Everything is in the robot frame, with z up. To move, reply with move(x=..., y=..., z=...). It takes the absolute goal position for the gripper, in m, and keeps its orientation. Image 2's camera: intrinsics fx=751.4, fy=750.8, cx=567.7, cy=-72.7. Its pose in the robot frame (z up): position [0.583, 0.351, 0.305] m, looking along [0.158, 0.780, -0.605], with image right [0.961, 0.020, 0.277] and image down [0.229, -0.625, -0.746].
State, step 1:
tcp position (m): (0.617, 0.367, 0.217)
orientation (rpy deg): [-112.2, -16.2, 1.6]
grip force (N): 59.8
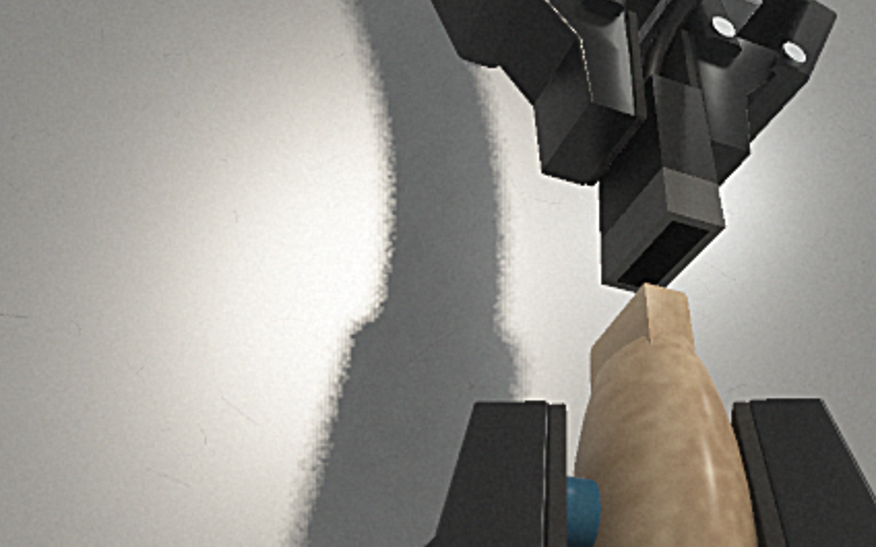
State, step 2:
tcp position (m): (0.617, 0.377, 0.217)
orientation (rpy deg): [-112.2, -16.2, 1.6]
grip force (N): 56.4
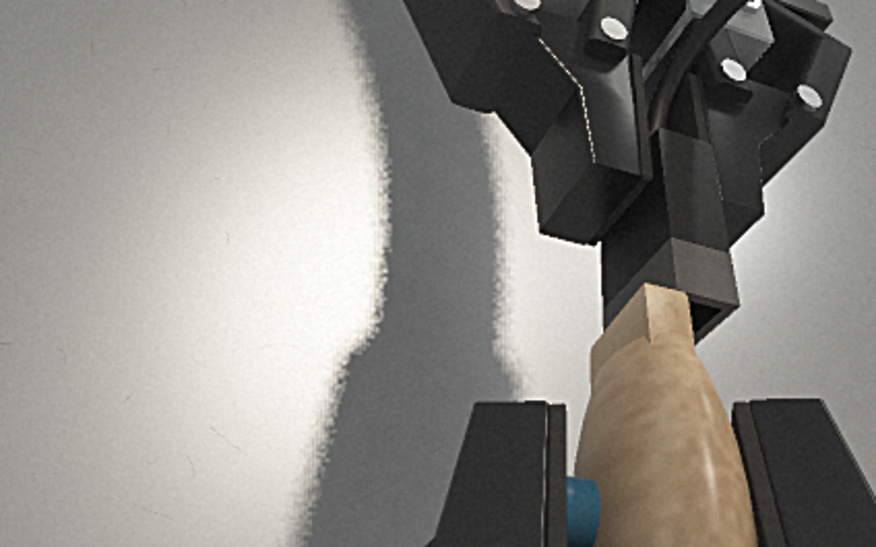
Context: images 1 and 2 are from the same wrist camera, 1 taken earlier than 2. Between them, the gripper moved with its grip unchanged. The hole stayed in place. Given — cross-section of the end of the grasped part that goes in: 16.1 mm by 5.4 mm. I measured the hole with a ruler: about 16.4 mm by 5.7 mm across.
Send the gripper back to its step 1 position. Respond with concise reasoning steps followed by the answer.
Now at (0.617, 0.377, 0.217)
Move by (0.000, -0.010, 0.000)
x: 0.617 + 0.000 = 0.617
y: 0.377 - 0.010 = 0.367
z: 0.217 + 0.000 = 0.217
=> move(x=0.617, y=0.367, z=0.217)

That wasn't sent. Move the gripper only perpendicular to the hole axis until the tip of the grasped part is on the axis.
move(x=0.623, y=0.377, z=0.214)
